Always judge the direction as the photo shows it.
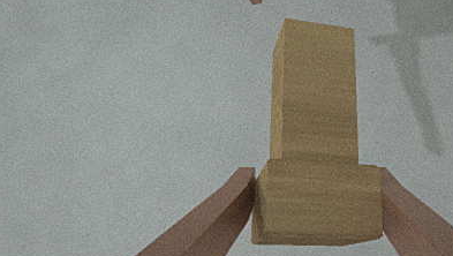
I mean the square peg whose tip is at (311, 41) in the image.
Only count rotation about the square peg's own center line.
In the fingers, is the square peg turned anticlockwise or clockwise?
clockwise

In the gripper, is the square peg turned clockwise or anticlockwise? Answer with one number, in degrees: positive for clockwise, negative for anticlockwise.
14
